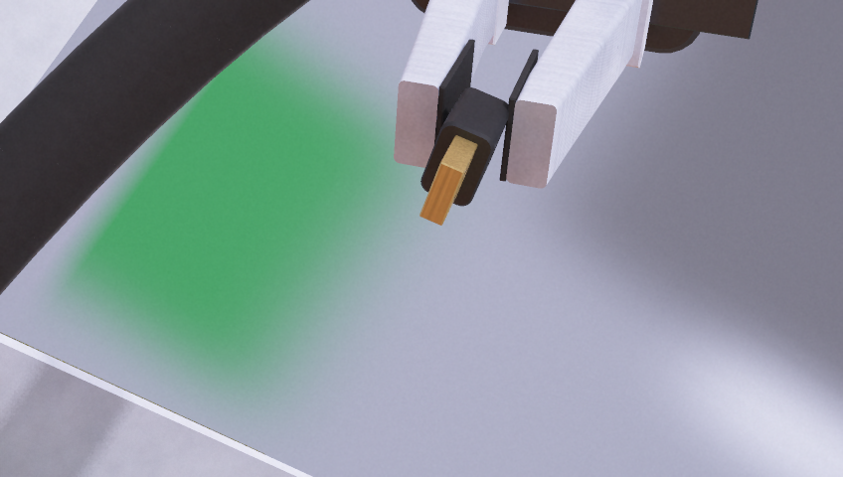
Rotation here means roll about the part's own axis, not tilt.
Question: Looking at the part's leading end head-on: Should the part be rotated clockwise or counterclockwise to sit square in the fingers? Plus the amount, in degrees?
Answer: 15° counterclockwise
